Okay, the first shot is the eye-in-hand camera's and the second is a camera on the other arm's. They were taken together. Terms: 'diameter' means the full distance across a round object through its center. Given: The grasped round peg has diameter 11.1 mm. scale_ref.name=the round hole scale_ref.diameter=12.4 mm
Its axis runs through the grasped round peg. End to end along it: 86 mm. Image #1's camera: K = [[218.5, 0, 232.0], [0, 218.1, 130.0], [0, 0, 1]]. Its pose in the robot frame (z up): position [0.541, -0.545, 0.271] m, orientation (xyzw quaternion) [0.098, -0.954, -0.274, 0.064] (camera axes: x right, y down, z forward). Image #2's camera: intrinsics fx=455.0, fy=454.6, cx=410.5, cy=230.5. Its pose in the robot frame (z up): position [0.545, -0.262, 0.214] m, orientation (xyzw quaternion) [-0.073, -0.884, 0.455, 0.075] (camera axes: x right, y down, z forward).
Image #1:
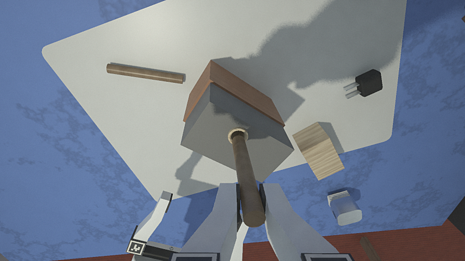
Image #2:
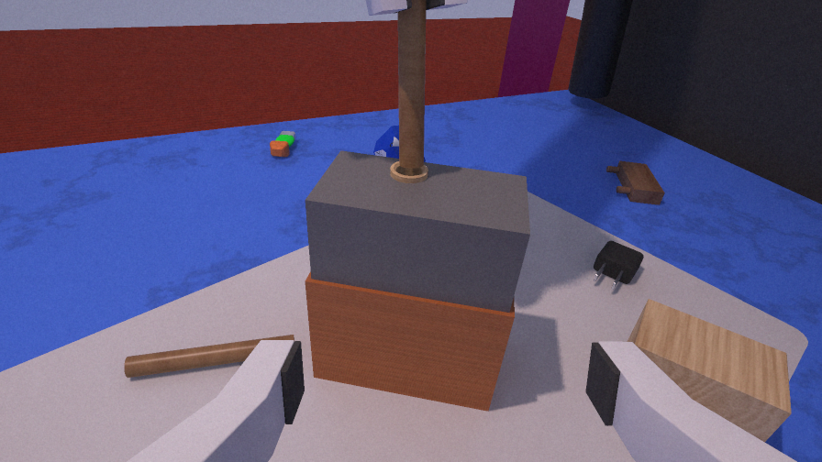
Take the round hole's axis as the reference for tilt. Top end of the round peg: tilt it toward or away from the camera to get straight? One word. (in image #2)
toward
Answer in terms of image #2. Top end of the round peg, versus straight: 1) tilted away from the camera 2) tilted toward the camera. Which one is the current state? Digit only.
1
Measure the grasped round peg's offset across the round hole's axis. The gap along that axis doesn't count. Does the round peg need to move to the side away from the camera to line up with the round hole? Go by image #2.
Yes
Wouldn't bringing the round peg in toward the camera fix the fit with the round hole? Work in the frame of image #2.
No
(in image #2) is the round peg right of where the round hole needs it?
yes
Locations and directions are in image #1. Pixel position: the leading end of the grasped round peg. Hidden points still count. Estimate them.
x=238, y=141
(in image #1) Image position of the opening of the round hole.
x=238, y=137
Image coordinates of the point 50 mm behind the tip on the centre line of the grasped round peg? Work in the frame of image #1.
x=245, y=175
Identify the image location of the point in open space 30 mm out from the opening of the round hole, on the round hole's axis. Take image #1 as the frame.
x=241, y=160
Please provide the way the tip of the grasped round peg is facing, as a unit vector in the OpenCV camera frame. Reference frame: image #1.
[-0.07, -0.40, 0.91]
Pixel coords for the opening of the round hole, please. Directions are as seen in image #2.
x=409, y=168
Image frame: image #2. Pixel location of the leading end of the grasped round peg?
x=411, y=164
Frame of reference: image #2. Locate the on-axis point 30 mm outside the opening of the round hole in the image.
x=413, y=105
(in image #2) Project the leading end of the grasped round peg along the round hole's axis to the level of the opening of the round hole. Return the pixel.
x=411, y=170
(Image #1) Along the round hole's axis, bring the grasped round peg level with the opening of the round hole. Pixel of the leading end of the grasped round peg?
x=238, y=139
